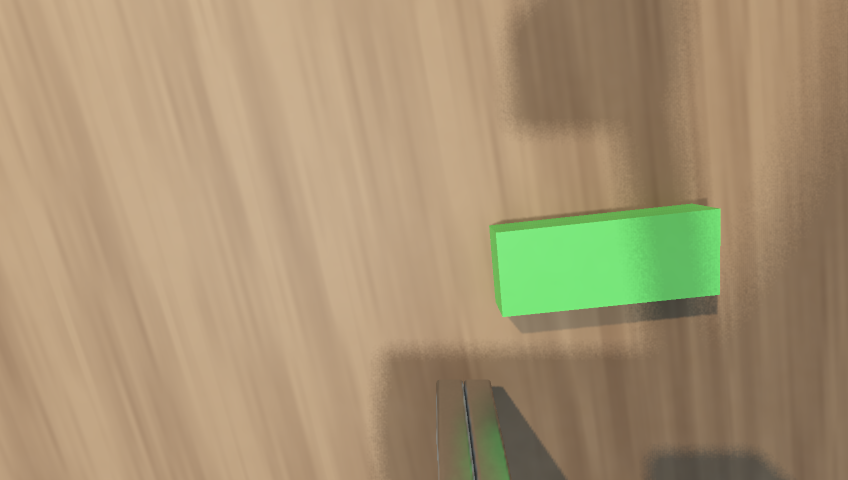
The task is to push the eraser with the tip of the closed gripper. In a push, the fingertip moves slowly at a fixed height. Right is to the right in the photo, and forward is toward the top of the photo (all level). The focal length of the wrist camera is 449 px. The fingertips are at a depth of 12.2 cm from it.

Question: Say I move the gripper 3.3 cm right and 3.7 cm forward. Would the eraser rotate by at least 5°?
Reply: Yes

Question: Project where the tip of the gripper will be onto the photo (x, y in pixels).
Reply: (594, 265)
